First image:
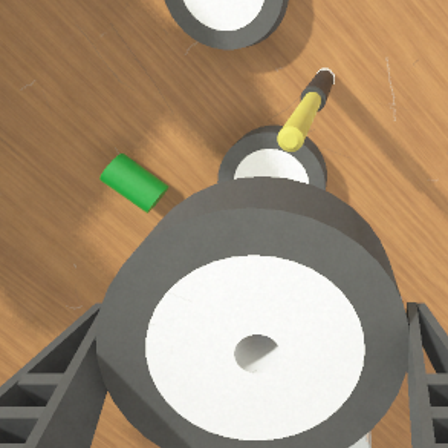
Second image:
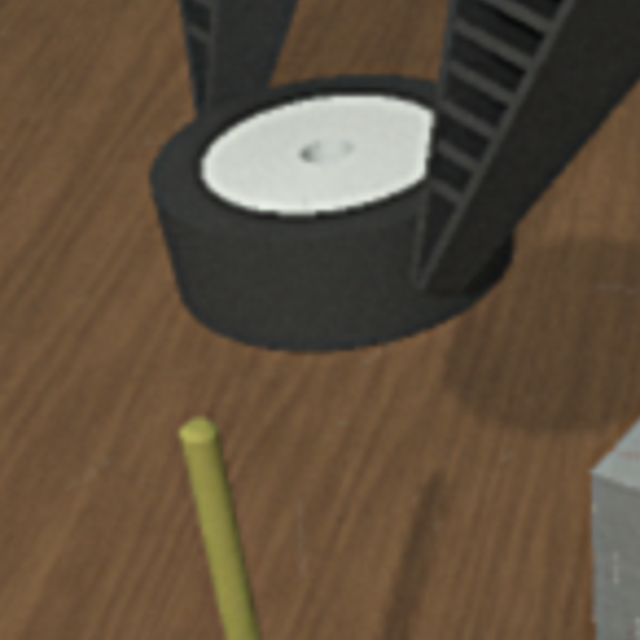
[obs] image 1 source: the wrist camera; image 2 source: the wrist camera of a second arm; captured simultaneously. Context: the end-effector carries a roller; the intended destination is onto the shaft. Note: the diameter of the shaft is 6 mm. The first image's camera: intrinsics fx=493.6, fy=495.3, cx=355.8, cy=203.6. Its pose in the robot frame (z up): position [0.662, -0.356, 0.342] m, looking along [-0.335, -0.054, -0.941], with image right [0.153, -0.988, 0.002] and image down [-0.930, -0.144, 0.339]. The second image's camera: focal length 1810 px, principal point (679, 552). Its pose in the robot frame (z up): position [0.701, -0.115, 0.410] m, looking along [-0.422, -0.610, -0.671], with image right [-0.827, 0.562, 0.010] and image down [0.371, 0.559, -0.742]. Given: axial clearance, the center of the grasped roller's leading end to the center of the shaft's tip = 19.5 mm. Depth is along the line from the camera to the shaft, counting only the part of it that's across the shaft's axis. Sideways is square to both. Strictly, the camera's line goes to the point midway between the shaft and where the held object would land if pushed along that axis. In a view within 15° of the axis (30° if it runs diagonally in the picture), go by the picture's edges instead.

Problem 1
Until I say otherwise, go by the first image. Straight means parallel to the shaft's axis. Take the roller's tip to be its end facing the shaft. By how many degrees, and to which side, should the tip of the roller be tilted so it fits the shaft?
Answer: 3° to the right
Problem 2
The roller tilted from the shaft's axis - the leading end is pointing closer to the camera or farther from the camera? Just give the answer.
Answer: farther
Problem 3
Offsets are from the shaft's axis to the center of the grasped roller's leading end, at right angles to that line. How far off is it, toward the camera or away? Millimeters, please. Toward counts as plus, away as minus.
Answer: -28.4 mm
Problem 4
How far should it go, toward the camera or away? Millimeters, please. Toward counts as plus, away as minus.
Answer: +28.4 mm
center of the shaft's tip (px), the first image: (289, 140)
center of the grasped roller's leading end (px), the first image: (267, 298)
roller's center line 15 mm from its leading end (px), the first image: (260, 339)
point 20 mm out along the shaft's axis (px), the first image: (276, 163)
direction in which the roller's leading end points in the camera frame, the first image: [-0.08, -0.32, 0.94]
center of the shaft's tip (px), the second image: (197, 425)
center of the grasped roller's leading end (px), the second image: (348, 262)
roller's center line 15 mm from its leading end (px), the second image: (332, 177)
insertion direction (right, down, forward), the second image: [-0.01, 0.74, 0.67]
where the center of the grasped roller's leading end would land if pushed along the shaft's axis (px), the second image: (362, 361)
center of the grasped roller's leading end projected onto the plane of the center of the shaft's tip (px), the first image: (280, 257)
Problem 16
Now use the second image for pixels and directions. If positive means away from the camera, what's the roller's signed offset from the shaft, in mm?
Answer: +10.7 mm
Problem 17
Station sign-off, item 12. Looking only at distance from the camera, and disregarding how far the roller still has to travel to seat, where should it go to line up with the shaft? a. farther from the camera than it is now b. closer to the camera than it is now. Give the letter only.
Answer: b
